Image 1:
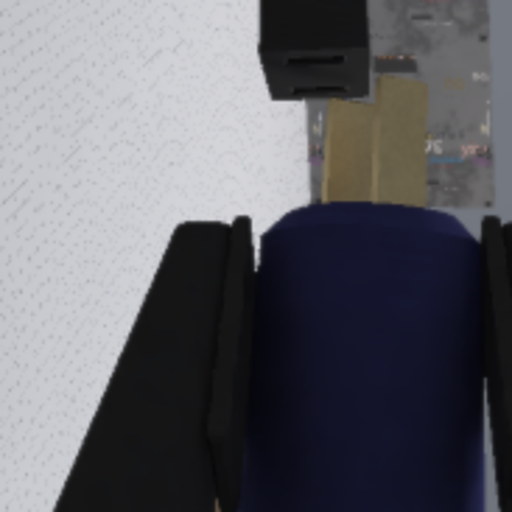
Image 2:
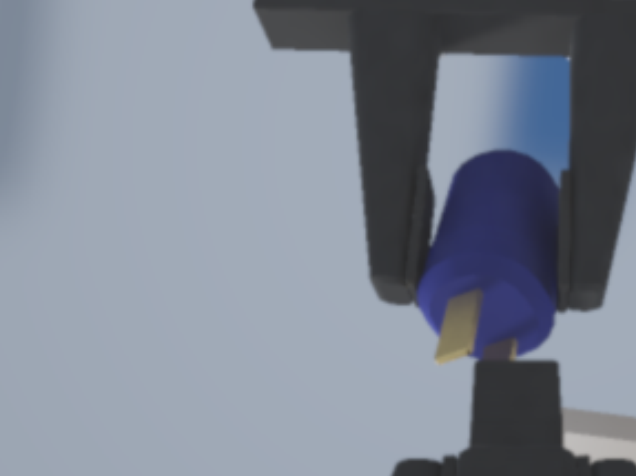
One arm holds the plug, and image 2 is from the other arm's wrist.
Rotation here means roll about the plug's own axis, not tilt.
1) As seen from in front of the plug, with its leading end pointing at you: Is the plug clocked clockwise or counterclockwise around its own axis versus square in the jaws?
Counterclockwise

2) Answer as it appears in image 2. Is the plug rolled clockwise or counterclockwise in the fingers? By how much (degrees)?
29° counterclockwise
